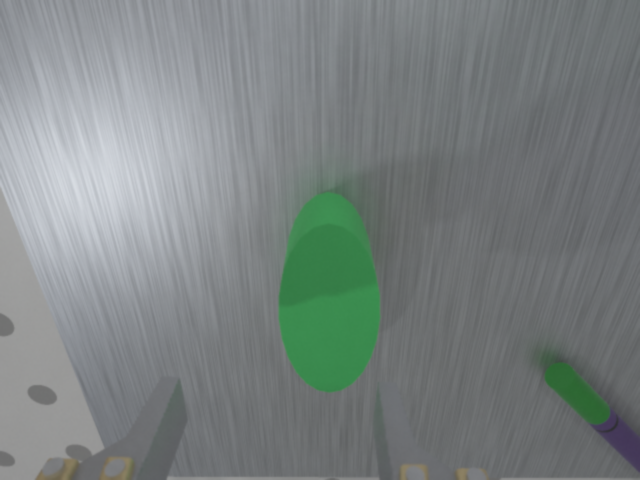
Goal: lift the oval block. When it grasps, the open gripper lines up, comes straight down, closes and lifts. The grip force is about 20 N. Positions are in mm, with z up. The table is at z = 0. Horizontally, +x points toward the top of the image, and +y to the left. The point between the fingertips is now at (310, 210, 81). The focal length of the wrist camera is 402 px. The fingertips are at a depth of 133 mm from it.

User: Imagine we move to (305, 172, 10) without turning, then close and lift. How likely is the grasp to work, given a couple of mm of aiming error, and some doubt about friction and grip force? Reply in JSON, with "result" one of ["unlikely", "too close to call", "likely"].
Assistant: {"result": "unlikely"}

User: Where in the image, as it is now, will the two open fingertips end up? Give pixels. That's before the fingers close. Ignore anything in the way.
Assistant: (307, 290) and (435, 294)

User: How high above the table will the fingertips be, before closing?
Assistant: 10 mm

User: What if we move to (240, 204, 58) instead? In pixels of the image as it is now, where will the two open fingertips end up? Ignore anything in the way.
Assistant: (236, 466) and (373, 469)

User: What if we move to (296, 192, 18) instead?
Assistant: (265, 314) and (395, 317)

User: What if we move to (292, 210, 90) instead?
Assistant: (184, 461) and (374, 465)

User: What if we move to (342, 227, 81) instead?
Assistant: (108, 322) and (322, 327)

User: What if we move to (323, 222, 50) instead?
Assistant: (173, 311) and (337, 315)

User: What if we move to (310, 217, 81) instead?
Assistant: (161, 399) and (352, 404)
